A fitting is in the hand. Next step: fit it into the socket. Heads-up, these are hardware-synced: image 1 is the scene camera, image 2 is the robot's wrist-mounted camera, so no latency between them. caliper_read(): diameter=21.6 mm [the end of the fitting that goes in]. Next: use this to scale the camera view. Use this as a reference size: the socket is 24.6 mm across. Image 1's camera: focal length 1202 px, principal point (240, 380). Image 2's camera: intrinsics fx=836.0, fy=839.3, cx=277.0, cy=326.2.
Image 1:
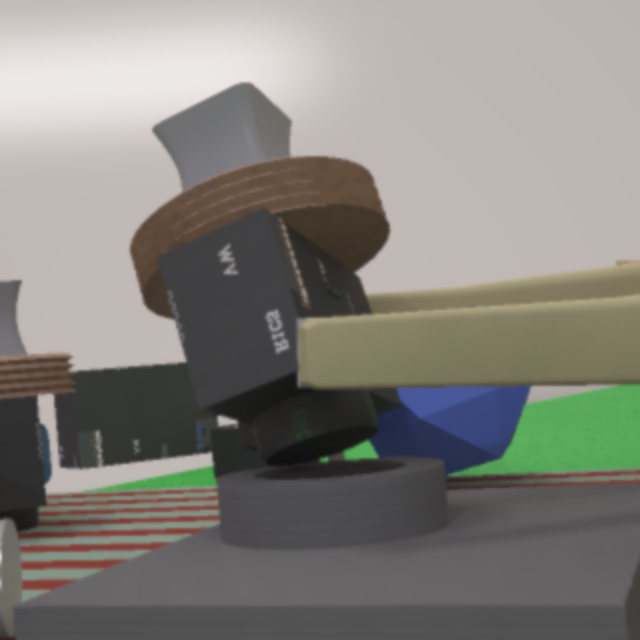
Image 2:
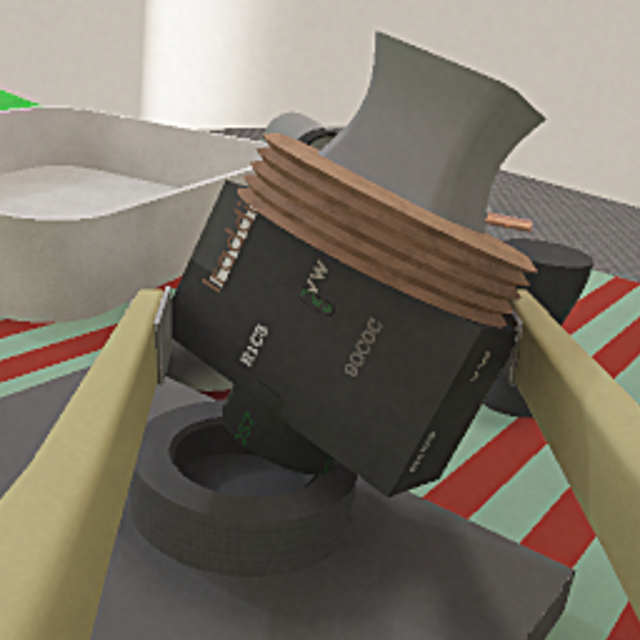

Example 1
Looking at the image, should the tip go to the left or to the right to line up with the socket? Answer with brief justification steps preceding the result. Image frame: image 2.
Tip at (277, 439), socket at (246, 453)
Gap along the axis ≈ 3.7 mm
Pushed straight in, it lands at (274, 458)
Its miss has a component of 29.1 px to the right
Scale that way ≈ 5.83 px/mm
Offset = 29.1 / 5.83 = 5.0 mm
Answer: left
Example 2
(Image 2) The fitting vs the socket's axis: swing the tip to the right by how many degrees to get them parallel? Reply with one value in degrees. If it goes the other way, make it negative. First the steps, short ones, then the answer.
Tip at (277, 439)
50 mm back along its center line: (415, 168)
If it were straight, that would be at (314, 142)
The difference has a component of 107.4 px to the right
At about 6.61 px/mm, that's 107.4 / 6.61 = 16.2 mm
Its top leans asin(16.2 / 50) = 19° that way, so its tip points to the left
Answer: 19
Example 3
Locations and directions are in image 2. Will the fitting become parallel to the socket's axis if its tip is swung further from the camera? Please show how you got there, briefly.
If it were straight, the fitting would be seen about 61° from end-on
It's seen about 69° from end-on
Its top leans 69 - 61 = 8° further from the camera, so its tip points nearer to the camera
Answer: yes
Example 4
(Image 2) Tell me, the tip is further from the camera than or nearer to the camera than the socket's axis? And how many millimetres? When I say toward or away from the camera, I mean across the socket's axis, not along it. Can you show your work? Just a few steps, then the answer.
Image 2: tip at (277, 439), socket at (246, 453)
Image 1: tip at (321, 447), socket at (329, 470)
Let g be the gap along the axis, d the offset away from image 2's camera, and s the offset to the right in image 2
s ≈ 5.0 mm
In image 2 it looks 2.9 mm out along the axis: 0.86 g + 0.51 d - 0.01 s = 2.9
In image 1 it looks -1.0 mm across the axis (right is positive): -0.96 d - 0.29 s = -1.0
Solving: g = 3.7 mm, d = -0.5 mm
Answer: 0.5 mm nearer
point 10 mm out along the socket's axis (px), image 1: (324, 411)
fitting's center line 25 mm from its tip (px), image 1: (282, 317)
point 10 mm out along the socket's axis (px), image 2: (251, 401)
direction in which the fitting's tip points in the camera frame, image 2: [-0.43, 0.87, 0.24]
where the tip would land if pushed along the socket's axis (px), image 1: (323, 467)
